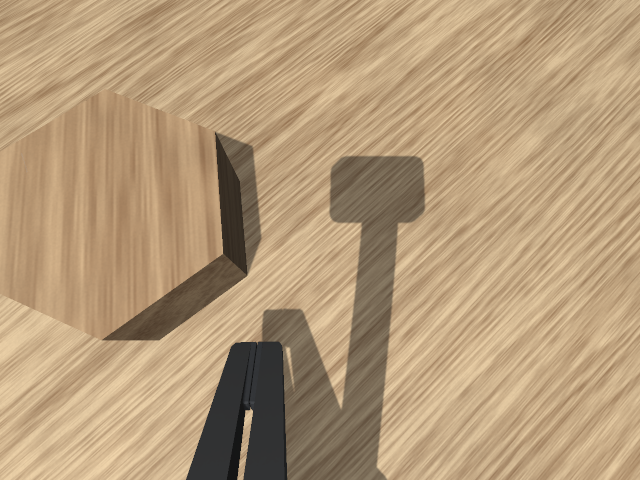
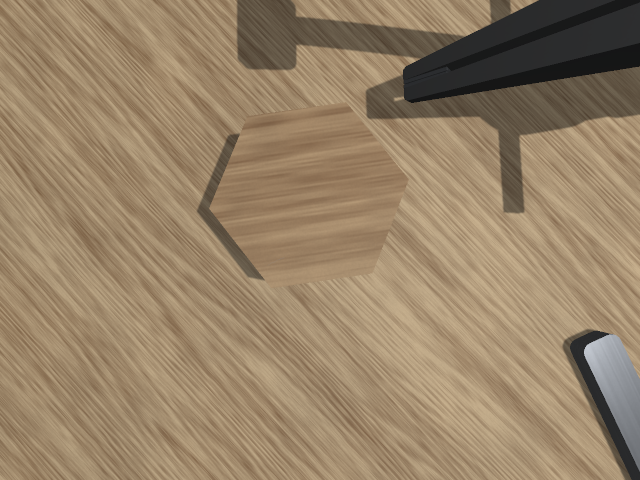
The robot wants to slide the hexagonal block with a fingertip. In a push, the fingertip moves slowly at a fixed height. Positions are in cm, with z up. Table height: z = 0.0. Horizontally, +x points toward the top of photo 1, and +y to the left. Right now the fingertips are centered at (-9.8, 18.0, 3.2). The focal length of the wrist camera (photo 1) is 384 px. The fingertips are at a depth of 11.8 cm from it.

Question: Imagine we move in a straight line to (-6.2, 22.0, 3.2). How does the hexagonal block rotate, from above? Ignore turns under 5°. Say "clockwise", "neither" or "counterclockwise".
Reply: neither

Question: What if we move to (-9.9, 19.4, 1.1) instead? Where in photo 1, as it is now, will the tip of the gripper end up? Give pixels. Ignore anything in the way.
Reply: (225, 347)

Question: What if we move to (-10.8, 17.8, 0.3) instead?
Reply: (272, 371)

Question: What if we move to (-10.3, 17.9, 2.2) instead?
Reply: (263, 359)

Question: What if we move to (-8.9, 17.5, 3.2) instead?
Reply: (274, 313)

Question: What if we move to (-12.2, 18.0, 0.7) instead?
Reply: (266, 414)
